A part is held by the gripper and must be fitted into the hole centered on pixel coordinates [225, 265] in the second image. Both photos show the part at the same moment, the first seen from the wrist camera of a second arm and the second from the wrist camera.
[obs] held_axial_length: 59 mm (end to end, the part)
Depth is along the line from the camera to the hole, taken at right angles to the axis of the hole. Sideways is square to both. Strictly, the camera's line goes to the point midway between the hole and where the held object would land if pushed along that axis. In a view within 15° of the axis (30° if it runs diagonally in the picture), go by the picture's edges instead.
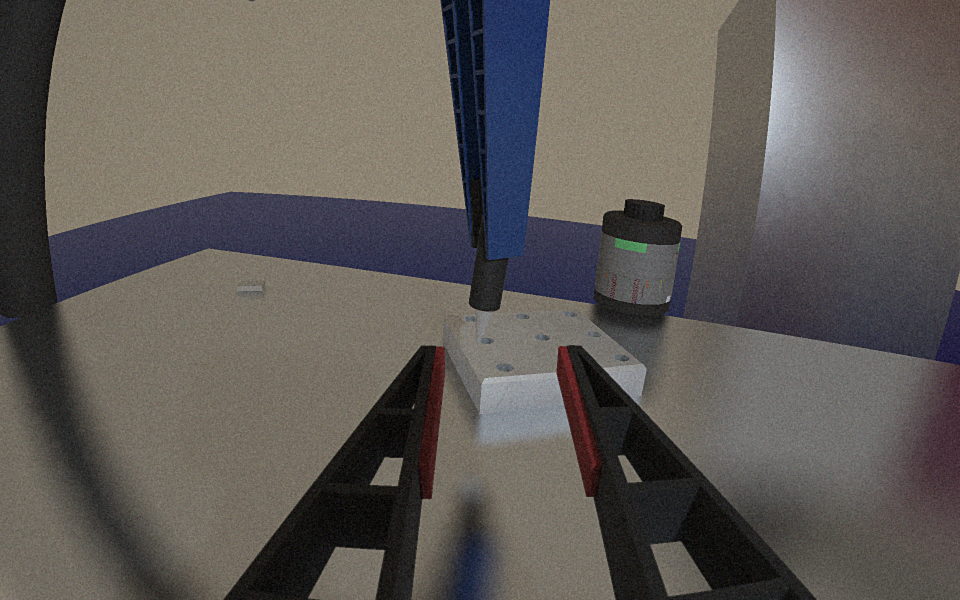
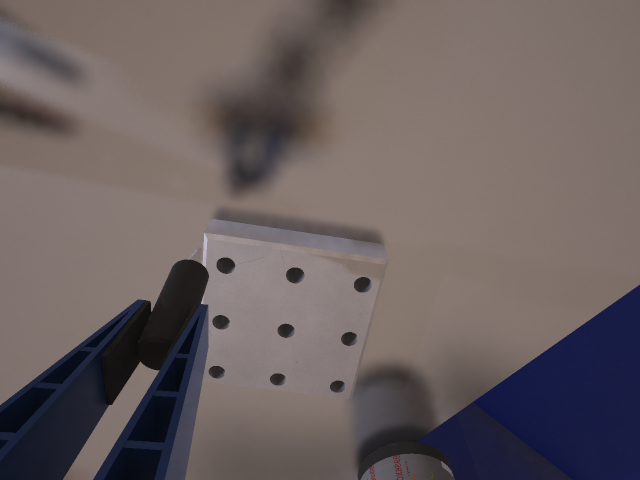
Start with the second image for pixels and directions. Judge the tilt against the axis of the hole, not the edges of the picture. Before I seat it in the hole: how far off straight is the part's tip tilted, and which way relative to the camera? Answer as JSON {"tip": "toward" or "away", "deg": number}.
{"tip": "toward", "deg": 5}
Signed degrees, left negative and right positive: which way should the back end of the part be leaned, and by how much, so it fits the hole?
-4°
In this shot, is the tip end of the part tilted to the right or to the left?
It's tilted to the left.
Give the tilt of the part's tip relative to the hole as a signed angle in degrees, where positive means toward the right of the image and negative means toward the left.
-4°
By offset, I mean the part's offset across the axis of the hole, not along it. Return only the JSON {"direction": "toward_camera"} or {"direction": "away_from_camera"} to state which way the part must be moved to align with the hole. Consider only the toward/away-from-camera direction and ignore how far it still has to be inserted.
{"direction": "away_from_camera"}
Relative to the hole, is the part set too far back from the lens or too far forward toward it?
Too far forward toward the lens, 13.4 mm.
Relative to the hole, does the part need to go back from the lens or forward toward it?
Back from the lens, 13.4 mm.
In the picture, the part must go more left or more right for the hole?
More right
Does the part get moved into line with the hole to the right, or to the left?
right
